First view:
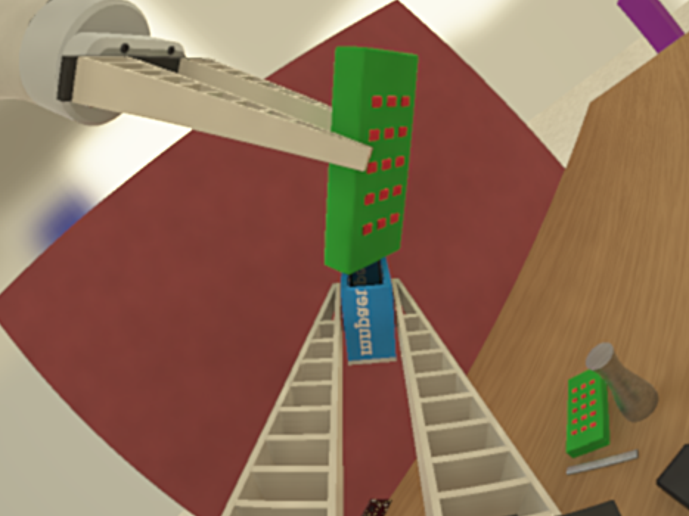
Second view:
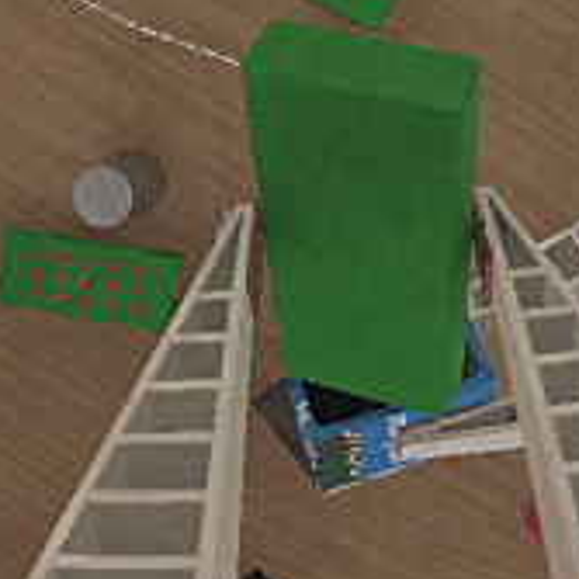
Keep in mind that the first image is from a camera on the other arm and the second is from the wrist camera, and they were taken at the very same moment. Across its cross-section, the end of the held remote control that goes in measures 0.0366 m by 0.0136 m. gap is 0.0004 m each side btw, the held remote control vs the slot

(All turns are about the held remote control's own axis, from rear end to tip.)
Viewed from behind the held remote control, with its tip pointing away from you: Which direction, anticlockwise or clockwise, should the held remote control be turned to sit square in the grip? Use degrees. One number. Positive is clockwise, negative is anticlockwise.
-23
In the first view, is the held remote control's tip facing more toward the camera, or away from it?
Away
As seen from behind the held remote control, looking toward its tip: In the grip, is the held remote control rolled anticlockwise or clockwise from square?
Clockwise
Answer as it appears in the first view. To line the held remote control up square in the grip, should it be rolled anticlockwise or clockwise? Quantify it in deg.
Anticlockwise, 23°
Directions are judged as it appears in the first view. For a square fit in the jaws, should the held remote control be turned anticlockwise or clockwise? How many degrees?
Anticlockwise, 23°
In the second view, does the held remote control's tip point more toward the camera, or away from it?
Away
